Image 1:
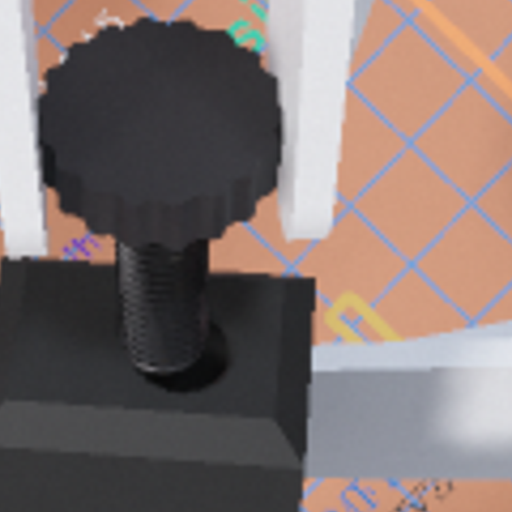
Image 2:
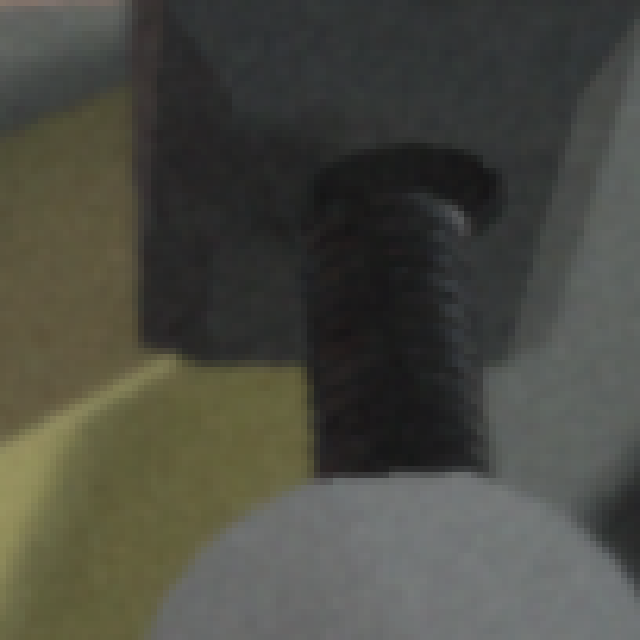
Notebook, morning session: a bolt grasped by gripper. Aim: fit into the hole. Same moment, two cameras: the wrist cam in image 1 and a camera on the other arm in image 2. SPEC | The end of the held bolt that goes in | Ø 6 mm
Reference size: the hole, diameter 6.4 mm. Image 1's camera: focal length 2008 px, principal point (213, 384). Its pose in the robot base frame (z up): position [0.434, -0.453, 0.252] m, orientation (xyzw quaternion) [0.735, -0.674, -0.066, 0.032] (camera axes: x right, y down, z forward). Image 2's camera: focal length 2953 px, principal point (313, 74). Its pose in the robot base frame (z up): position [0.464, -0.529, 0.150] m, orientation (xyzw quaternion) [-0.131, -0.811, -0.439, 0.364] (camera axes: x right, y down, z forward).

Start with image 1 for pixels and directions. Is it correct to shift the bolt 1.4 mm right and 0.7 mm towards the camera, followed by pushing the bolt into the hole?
Yes. It's already straight, so go ahead.
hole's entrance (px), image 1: (182, 348)
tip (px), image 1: (162, 339)
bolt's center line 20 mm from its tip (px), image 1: (160, 141)
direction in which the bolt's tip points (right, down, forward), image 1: [-0.02, 0.56, 0.83]
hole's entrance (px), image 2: (402, 203)
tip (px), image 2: (382, 229)
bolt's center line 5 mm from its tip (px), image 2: (392, 355)
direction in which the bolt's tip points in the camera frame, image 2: [-0.06, -0.81, 0.58]
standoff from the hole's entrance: 0.1 mm
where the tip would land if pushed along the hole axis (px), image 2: (381, 225)
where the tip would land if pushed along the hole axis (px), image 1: (162, 340)
